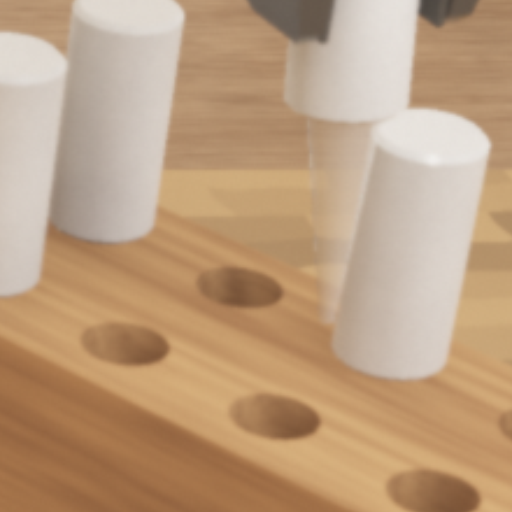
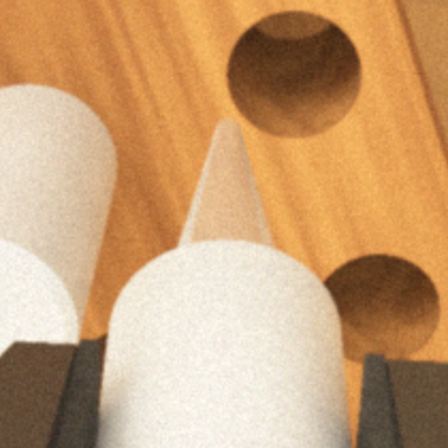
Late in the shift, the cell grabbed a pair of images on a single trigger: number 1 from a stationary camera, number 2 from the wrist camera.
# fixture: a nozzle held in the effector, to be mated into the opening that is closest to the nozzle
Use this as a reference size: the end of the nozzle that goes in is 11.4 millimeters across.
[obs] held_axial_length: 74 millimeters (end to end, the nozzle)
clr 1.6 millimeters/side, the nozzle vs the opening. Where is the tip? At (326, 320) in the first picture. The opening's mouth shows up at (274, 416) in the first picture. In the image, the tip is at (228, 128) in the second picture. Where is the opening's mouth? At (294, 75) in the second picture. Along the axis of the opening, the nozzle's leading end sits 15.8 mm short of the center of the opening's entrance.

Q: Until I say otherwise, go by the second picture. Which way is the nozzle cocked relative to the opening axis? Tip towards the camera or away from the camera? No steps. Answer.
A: towards
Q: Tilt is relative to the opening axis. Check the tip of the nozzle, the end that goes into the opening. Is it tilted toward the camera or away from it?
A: Toward the camera
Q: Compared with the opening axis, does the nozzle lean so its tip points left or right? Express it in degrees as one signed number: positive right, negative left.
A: -1.3
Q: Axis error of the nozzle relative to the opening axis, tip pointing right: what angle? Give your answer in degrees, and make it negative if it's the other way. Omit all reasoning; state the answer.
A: -1.3
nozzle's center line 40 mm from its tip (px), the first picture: (348, 73)
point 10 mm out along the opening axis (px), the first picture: (284, 360)
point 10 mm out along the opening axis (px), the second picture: (295, 108)
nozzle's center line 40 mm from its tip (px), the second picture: (224, 370)
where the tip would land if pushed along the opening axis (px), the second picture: (232, 75)
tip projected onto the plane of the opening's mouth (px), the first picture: (310, 409)
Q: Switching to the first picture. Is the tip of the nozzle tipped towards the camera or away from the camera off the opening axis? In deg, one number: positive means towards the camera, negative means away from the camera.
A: 4.1
